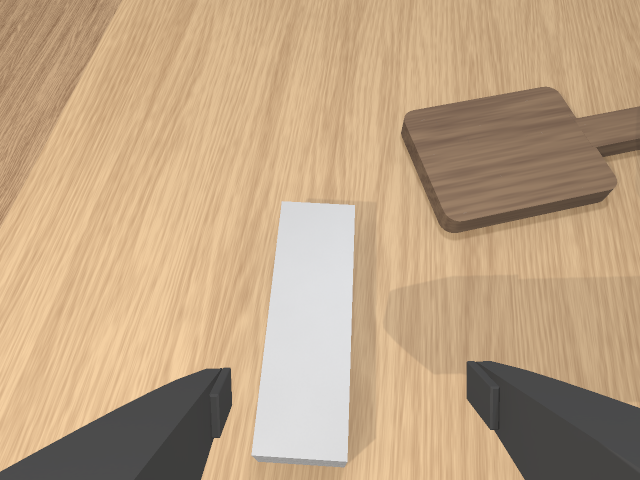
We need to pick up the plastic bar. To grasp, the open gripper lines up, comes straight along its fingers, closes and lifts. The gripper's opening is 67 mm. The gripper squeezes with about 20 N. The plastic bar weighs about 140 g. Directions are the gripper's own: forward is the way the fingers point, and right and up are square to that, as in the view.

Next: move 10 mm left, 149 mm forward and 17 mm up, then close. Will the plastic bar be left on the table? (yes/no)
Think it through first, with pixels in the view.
Open fingertips: [253, 257] and [367, 255]
Their height above the table: 7 mm
Way in: clear.
The fingers overlap it by 30 mm from their tips.
Width at the pads: 42 mm
Once gripped, the pads press on it head-on.
Weight: about 140 g
Center of mass: [310, 323]
The pads can hold that.
Answer: no
